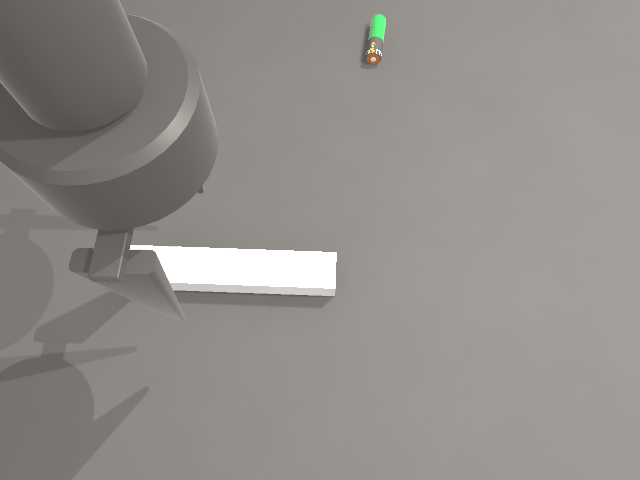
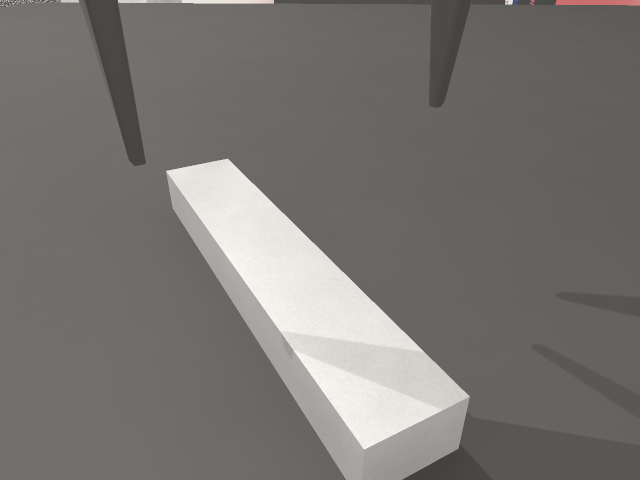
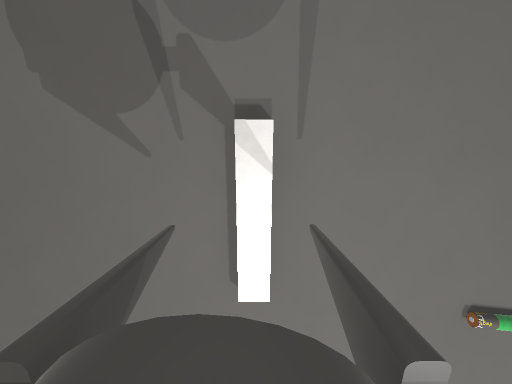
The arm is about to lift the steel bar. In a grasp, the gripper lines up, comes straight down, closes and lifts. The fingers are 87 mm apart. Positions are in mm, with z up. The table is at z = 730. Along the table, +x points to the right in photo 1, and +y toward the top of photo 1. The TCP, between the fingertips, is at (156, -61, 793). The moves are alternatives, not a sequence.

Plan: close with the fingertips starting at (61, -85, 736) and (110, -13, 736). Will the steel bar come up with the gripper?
No

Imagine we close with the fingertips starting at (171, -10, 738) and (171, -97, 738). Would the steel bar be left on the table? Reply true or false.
false

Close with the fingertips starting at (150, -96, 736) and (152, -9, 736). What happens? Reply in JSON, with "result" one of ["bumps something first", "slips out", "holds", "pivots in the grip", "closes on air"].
{"result": "holds"}
